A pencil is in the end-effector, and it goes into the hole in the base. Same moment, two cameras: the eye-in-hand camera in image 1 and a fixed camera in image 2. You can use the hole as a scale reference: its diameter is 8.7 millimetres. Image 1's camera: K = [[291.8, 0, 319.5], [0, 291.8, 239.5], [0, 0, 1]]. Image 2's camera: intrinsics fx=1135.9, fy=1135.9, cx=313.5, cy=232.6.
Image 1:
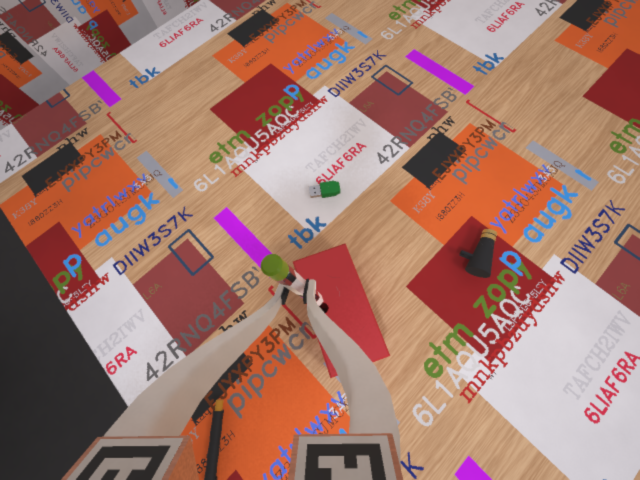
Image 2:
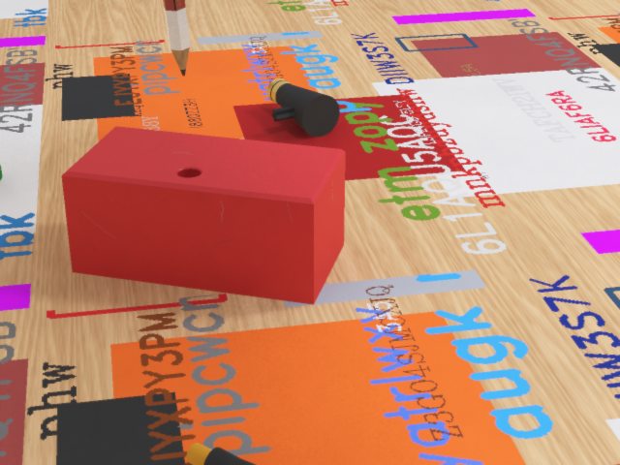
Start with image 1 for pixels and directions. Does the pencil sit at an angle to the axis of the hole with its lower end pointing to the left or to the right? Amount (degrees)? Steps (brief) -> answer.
Lower end at (320, 302)
50 mm back along its center line: (304, 290)
If it were straight, that would be at (315, 289)
The difference has a component of 10.7 px to the left
At about 1.91 px/mm, that's 10.7 / 1.91 = 5.6 mm
Its upper end leans asin(5.6 / 50) = 6° that way, so its lower end points to the right
Answer: 6° right

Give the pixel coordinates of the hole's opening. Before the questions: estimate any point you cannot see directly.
(322, 308)

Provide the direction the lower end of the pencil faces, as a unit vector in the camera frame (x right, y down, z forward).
[0.16, 0.32, 0.93]

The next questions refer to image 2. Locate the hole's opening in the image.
(189, 172)

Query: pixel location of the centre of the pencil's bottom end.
(183, 75)

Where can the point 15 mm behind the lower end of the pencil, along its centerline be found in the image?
(178, 35)

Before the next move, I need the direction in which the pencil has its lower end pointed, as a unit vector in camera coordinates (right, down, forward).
[0.06, 0.84, 0.54]

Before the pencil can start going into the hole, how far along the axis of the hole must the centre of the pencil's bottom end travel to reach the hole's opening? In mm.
37.4 mm

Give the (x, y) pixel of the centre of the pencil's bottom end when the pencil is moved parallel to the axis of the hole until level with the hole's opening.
(189, 172)

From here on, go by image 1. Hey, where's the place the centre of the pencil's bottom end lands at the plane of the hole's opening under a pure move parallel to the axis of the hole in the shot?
(322, 308)
